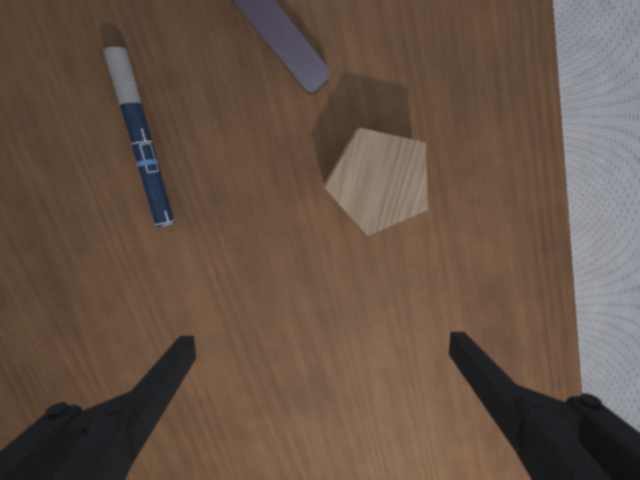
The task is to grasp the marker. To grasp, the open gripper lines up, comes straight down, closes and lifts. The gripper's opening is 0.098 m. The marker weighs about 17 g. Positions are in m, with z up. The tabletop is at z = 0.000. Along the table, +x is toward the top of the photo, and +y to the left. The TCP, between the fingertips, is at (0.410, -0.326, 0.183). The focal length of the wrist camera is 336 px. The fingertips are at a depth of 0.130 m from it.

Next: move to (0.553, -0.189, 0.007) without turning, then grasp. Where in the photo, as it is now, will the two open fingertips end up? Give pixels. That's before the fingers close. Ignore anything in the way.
(82, 64) and (207, 64)

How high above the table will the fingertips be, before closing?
0.007 m

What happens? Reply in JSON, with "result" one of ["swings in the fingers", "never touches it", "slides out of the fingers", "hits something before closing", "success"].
{"result": "success"}
